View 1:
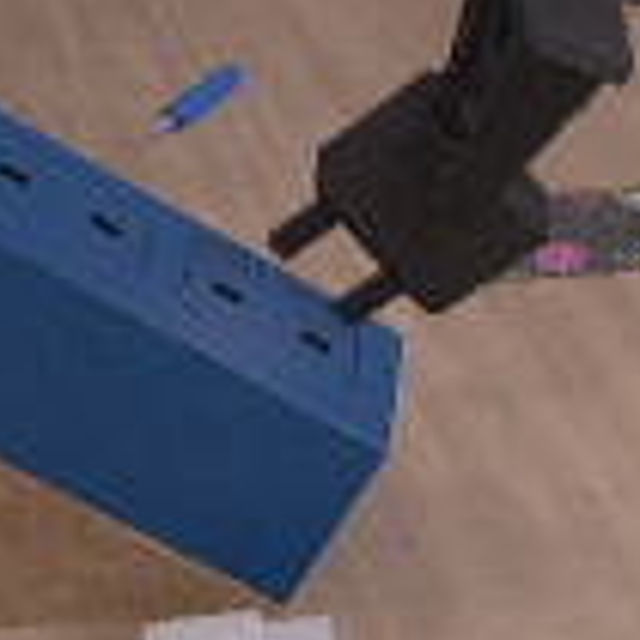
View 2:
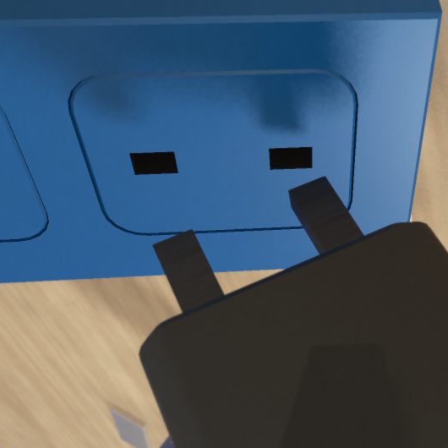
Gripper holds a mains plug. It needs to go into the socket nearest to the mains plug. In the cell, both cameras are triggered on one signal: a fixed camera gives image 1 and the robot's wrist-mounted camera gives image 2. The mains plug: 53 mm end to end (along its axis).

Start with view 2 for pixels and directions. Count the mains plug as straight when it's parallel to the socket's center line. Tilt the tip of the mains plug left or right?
Right
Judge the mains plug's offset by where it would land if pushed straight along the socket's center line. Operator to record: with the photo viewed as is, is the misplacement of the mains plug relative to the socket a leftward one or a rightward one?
Rightward
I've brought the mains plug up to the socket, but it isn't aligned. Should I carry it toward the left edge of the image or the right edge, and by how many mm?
The left edge, 2.9 mm
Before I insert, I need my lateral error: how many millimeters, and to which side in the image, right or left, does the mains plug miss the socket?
2.9 mm, right
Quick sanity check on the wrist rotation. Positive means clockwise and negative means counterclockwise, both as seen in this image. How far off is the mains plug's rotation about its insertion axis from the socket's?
-6°
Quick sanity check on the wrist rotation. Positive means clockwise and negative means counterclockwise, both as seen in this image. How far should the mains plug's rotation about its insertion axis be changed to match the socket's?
6°
